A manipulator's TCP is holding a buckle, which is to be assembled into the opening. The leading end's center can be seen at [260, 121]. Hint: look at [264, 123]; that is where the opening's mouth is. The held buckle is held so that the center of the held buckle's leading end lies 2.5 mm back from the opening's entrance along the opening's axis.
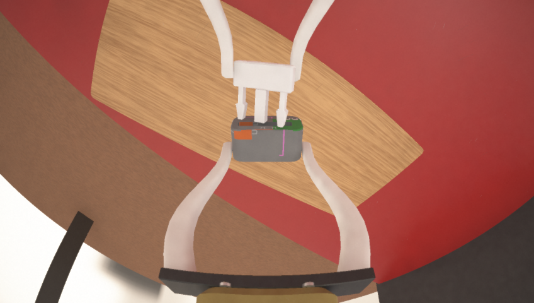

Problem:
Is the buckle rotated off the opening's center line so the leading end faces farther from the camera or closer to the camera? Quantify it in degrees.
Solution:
Closer, 2°

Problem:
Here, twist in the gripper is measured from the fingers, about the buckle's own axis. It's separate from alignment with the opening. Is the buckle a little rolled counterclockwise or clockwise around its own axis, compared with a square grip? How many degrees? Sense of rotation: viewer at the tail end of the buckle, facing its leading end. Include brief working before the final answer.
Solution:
Across its leading end, its midline runs from [239, 117] to [283, 126]
Square in the fingers, that would run from [236, 120] to [284, 122]
So it's rolled about 21° clockwise
=> Clockwise, 21°

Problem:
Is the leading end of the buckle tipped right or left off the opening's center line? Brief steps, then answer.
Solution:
Leading end at [260, 121]
30 mm back along its center line: [262, 79]
If it were straight, that would be at [260, 79]
The difference has a component of 2.7 px right
At about 1.53 px/mm, that's 2.7 / 1.53 = 1.8 mm
Its tail end leans asin(1.8 / 30) = 3° that way, so its leading end points left
=> Left

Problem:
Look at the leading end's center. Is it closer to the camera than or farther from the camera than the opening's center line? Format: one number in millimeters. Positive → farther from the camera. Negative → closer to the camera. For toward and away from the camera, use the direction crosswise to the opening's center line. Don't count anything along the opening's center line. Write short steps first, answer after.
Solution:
Leading end at [260, 121], opening at [264, 123]
Gap along the axis ≈ 2.5 mm
Pushed straight in, it lands at [260, 124]
Its miss has a component of 1.0 px closer to the camera
Scale that way ≈ 0.57 px/mm
Offset = 1.0 / 0.57 = 1.8 mm
=> -1.8

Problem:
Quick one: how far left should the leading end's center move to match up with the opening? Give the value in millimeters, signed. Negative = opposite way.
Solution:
-3.0

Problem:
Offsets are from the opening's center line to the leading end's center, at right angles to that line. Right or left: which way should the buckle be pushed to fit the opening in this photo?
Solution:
It should be pushed to the right.

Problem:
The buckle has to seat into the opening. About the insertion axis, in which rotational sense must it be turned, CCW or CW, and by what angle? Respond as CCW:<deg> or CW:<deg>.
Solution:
CCW:21

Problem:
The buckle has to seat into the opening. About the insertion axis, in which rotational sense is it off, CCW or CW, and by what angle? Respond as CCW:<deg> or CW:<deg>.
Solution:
CW:21
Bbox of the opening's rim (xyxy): [237, 121, 292, 125]
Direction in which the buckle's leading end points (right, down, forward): [-0.06, 0.88, 0.47]
